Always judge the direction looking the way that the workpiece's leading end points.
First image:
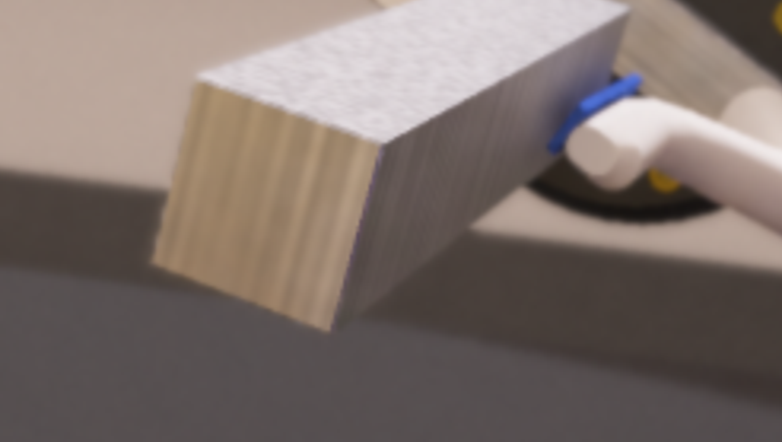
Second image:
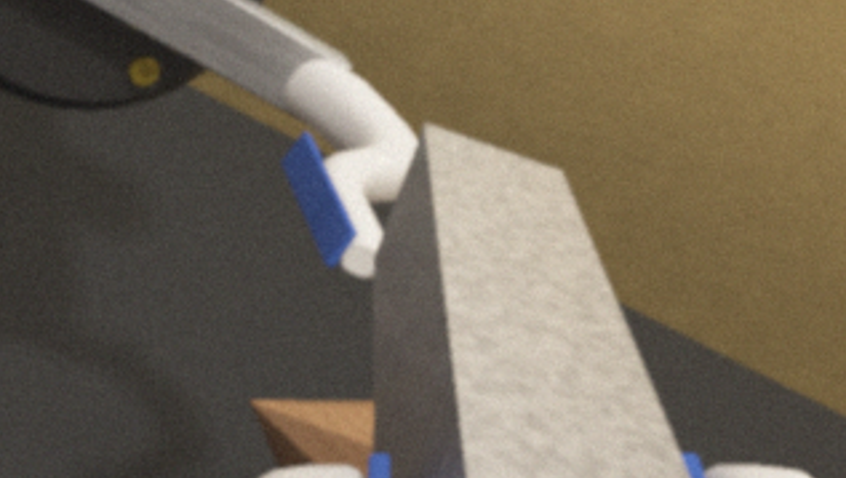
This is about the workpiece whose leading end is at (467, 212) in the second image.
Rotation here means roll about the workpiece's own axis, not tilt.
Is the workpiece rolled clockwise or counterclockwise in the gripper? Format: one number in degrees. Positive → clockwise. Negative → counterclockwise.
20
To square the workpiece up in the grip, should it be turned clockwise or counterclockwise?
counterclockwise
